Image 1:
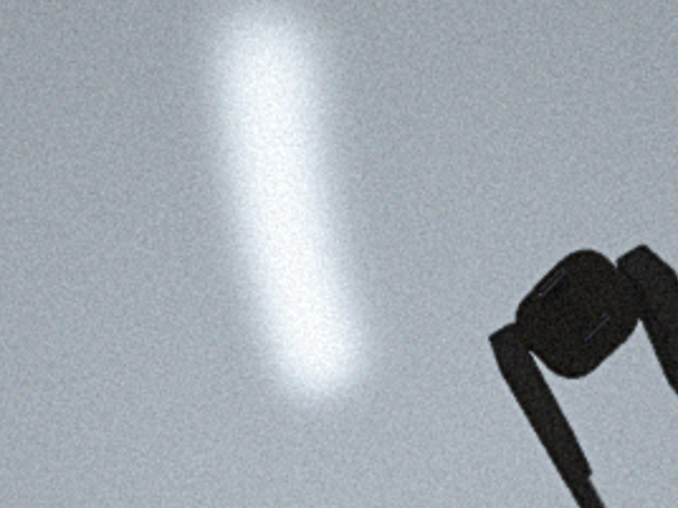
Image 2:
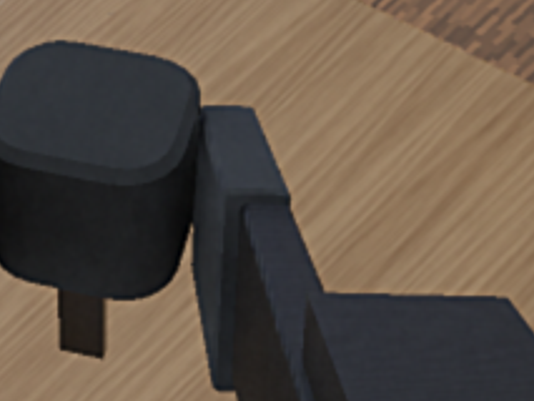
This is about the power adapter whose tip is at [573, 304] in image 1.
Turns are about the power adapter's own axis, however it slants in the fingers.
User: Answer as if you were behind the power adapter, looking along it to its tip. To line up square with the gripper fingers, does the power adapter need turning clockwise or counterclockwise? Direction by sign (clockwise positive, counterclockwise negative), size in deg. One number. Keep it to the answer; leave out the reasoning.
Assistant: -14.6
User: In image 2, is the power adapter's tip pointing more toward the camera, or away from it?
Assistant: away
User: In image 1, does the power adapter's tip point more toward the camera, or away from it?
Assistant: toward
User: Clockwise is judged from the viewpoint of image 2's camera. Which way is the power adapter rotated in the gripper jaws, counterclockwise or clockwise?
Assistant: clockwise
